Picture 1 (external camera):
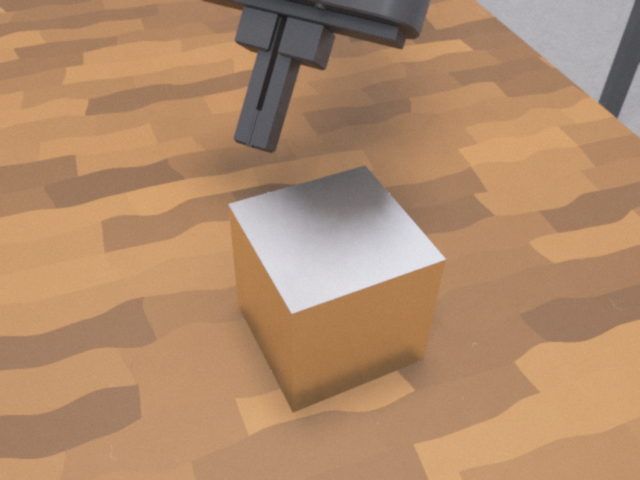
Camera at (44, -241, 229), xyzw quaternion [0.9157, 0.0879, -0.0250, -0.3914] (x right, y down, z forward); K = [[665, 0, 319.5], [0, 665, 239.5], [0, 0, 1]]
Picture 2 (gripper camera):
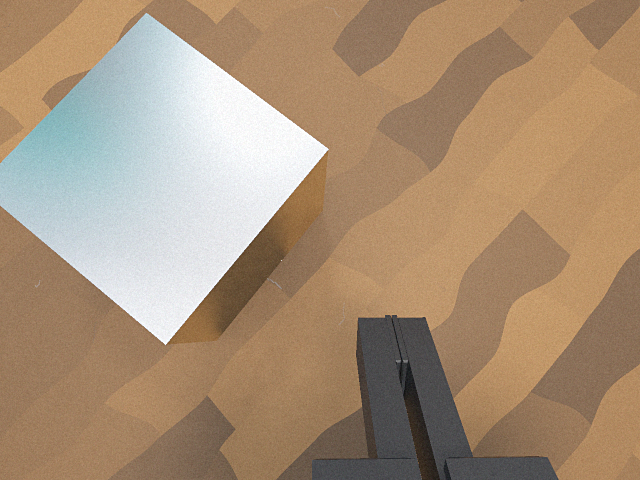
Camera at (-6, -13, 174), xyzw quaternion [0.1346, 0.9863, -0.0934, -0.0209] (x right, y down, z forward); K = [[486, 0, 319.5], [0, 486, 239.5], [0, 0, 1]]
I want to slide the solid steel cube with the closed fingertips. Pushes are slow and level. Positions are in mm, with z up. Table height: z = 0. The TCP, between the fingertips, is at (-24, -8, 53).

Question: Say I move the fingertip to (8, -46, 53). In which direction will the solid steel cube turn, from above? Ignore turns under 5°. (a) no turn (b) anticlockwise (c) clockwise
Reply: a

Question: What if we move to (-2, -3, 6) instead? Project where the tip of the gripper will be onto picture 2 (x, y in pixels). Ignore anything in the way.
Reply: (307, 366)

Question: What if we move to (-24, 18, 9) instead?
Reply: (391, 412)

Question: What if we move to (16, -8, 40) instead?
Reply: (235, 374)
